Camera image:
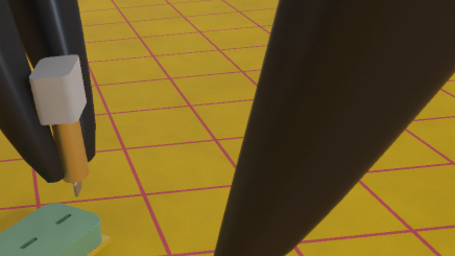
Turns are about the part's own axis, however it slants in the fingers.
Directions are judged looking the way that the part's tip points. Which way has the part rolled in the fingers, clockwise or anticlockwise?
Anticlockwise
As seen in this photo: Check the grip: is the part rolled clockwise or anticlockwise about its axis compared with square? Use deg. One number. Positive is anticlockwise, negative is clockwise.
24
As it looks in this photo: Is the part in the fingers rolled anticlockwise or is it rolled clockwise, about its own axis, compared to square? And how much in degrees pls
Anticlockwise, 24°
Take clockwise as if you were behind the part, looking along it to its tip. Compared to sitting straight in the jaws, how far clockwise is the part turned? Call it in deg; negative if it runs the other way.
-24
